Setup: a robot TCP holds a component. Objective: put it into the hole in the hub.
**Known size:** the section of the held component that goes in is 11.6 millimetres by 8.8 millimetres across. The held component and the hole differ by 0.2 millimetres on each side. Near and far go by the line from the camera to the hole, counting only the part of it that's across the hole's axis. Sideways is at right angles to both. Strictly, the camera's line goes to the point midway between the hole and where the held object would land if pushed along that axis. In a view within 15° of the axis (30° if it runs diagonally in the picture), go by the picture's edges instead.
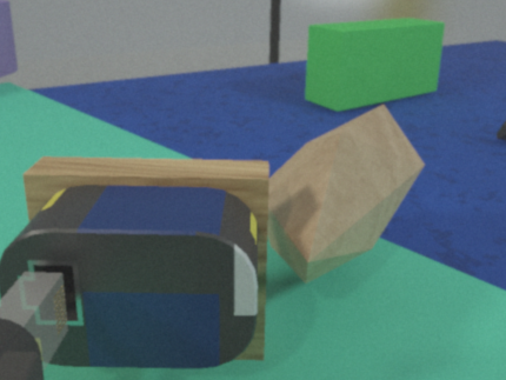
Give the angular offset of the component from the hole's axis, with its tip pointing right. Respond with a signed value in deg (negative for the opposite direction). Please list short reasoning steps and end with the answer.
Tip at (47, 300)
10 mm back along its center line: (17, 342)
If it were straight, that would be at (19, 344)
The difference has a component of 2.8 px left
At about 6.54 px/mm, that's 2.8 / 6.54 = 0.4 mm
Its back end leans asin(0.4 / 10) = 2° that way, so its tip points right
Final answer: 2
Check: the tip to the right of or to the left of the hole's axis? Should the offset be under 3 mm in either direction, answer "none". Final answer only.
none
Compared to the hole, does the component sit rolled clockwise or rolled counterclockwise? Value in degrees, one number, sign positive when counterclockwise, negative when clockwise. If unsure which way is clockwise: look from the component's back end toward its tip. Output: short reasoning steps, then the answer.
Across its tip, its midline runs from (22, 299) to (72, 301)
Matched to the hole, that would run from (22, 299) to (72, 301)
So it's rolled about 0°
Final answer: 0
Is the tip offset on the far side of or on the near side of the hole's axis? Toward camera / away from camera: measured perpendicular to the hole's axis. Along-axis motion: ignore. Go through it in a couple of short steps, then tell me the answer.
Tip at (47, 300), hole at (56, 293)
Gap along the axis ≈ 3.6 mm
Pushed straight in, it lands at (55, 287)
Its miss has a component of 5.2 px to the near side
Scale that way ≈ 4.56 px/mm
Offset = 5.2 / 4.56 = 1.1 mm
Final answer: near side
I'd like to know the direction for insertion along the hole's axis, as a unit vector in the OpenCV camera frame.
[0.00, -0.28, 0.96]
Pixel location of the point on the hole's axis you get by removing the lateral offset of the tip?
(47, 306)
